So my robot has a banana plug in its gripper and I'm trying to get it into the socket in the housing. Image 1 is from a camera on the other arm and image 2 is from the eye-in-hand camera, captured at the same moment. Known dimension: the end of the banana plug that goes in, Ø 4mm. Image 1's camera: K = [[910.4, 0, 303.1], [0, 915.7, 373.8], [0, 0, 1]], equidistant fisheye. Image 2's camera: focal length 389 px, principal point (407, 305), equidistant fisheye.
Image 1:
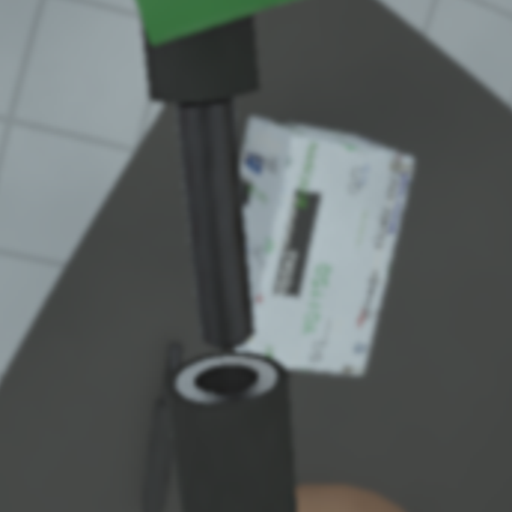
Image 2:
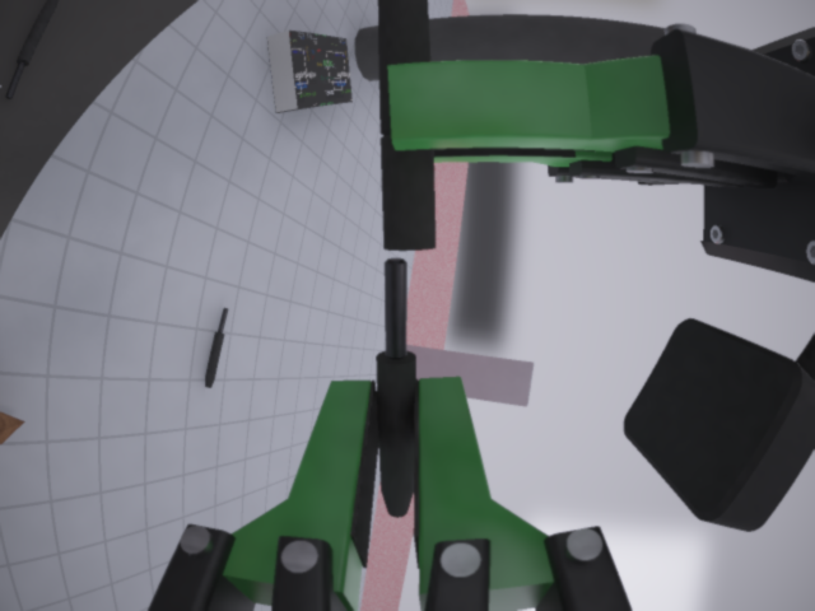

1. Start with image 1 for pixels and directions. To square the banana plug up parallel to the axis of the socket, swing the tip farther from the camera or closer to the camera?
Farther
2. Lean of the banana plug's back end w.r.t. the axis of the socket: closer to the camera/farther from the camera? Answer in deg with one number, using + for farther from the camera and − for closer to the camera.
2
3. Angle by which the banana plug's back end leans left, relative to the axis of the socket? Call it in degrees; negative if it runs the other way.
1
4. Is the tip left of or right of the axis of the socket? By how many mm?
Right, 0.4 mm
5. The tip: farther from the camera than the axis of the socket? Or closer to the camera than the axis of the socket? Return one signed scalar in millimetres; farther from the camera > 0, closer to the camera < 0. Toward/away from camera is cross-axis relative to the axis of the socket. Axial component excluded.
2.4
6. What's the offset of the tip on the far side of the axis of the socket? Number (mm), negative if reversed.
2.4
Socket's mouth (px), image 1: (226, 379)
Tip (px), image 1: (228, 341)
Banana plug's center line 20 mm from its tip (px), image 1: (201, 63)
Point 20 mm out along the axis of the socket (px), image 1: (201, 97)
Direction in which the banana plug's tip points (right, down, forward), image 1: [0.06, 0.90, 0.43]
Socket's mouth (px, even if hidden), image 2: (409, 248)
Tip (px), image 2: (395, 258)
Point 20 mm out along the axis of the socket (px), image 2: (412, 358)
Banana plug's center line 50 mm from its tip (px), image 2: (397, 488)
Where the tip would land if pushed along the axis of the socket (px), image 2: (395, 248)
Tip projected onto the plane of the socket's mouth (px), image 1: (230, 363)
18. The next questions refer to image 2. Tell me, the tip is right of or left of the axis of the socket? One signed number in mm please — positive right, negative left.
-2.5
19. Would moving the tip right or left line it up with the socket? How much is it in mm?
Right, 2.5 mm
